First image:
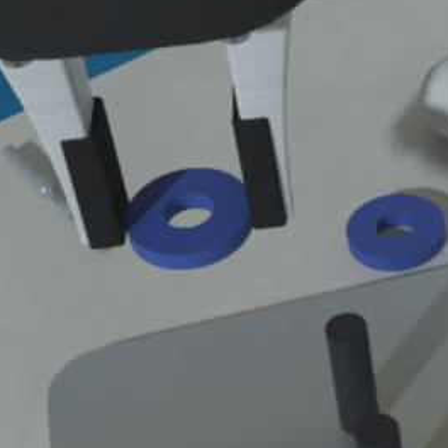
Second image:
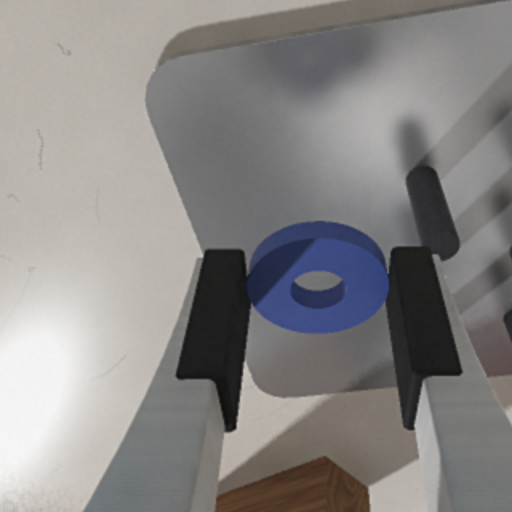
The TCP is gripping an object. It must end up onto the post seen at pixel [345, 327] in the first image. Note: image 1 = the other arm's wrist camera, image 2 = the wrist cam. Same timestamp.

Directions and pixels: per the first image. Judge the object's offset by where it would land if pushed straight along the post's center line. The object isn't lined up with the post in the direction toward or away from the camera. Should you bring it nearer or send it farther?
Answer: Nearer

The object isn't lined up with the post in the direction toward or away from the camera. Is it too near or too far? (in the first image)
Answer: Too far

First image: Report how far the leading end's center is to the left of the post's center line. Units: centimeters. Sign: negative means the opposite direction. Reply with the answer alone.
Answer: 2.53

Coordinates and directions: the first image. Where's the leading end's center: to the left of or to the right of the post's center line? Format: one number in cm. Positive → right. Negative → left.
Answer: -2.53

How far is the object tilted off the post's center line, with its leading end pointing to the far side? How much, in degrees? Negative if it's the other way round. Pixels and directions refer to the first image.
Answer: 4
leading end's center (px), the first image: [192, 225]
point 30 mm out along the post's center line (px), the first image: [328, 211]
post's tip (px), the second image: [440, 246]
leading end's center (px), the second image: [317, 272]
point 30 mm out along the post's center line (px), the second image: [471, 354]
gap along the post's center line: 2.09 cm
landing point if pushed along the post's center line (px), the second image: [316, 203]
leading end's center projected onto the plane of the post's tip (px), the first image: [209, 304]
